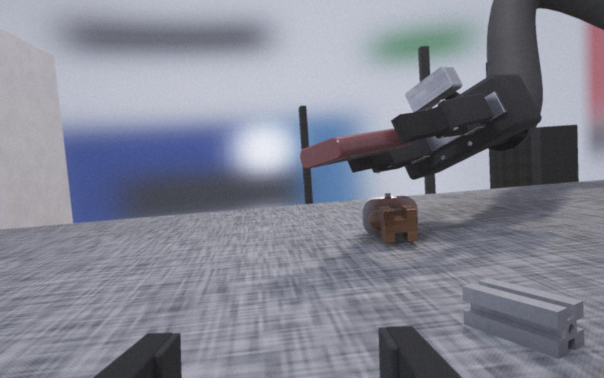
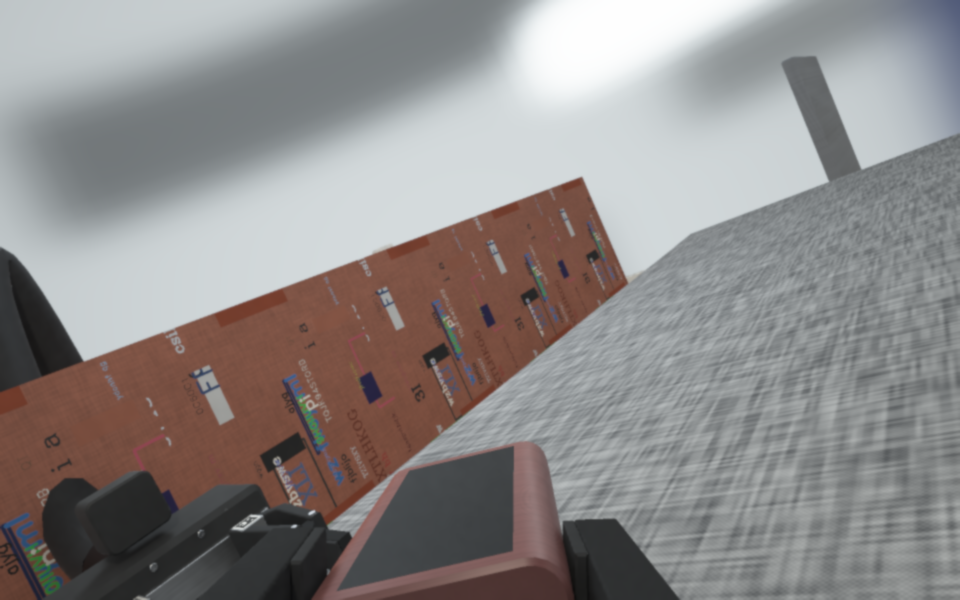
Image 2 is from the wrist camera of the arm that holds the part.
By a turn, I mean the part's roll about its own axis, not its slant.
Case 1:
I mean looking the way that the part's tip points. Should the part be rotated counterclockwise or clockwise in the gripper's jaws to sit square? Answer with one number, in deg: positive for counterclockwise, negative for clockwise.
-12
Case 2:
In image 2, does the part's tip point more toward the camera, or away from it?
away
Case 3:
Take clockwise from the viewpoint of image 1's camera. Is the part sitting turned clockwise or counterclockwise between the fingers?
clockwise
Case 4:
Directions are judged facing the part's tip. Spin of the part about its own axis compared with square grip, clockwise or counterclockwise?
clockwise
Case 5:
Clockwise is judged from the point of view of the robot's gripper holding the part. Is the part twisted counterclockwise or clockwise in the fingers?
counterclockwise
